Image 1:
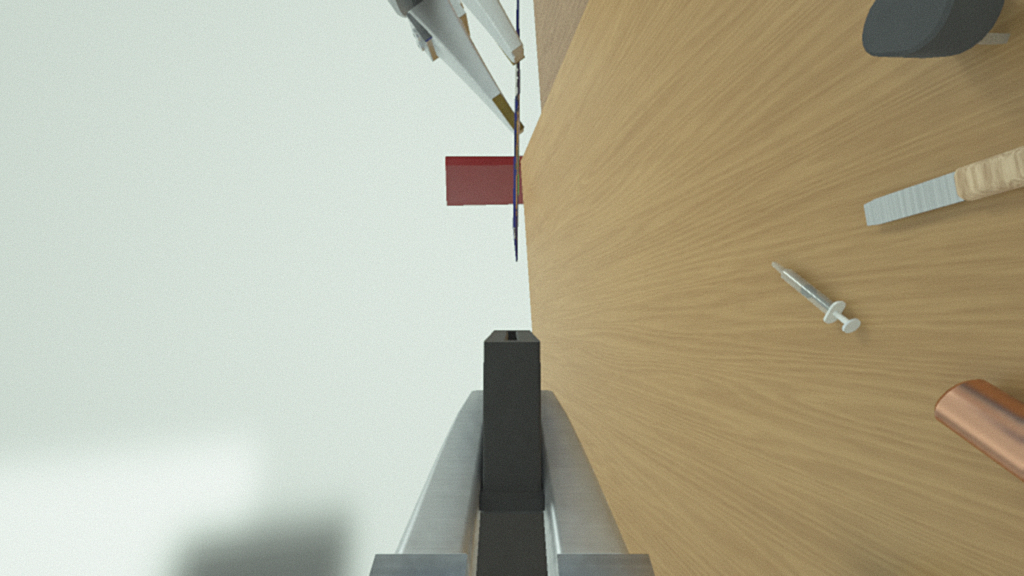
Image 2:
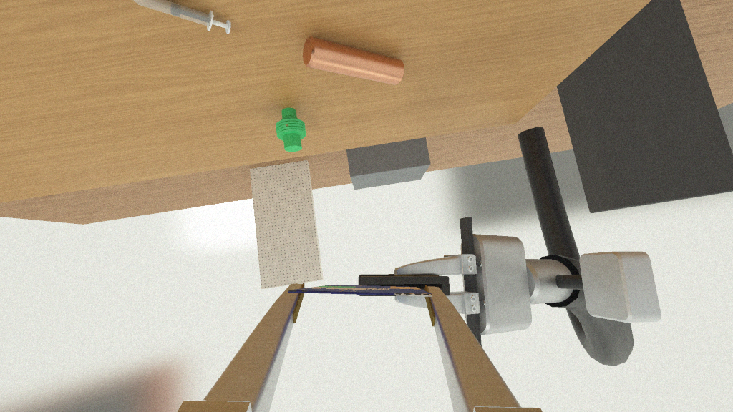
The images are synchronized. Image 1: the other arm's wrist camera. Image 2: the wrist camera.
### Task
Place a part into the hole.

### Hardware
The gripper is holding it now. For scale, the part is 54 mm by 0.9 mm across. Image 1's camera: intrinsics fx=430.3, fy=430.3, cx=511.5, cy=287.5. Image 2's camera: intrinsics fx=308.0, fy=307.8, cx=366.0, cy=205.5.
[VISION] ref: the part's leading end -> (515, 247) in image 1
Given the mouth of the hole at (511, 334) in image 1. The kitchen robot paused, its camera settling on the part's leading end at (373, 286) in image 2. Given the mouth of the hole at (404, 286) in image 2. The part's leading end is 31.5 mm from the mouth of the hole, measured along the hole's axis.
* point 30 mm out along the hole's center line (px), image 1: (511, 241)
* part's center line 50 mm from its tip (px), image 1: (517, 124)
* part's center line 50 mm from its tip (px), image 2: (366, 289)
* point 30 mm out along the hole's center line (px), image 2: (410, 288)
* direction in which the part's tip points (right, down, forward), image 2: [0.08, 0.22, 0.97]
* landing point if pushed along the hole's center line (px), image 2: (372, 284)
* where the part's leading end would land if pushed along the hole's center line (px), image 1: (515, 330)

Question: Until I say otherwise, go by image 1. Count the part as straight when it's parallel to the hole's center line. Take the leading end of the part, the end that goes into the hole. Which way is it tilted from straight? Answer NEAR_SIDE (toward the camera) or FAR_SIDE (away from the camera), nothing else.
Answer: NEAR_SIDE

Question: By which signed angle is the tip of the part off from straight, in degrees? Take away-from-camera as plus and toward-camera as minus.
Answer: -4.9°

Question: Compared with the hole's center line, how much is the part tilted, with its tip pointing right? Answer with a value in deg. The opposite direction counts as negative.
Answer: -0.9

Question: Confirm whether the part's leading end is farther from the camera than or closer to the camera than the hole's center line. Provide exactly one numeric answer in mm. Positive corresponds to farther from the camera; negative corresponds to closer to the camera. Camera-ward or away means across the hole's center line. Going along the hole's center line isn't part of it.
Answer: 24

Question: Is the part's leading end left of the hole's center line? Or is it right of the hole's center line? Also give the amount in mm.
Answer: right, 1 mm
